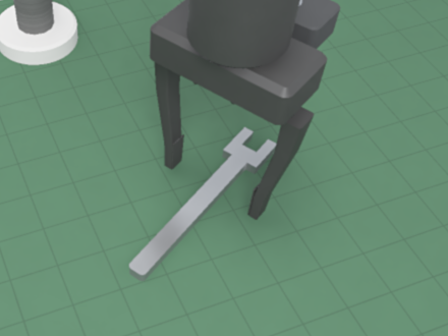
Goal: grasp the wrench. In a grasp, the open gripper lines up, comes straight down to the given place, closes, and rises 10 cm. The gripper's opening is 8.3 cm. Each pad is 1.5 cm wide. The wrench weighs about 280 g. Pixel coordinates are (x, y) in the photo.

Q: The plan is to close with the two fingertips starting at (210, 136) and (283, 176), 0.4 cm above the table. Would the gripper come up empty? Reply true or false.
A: false
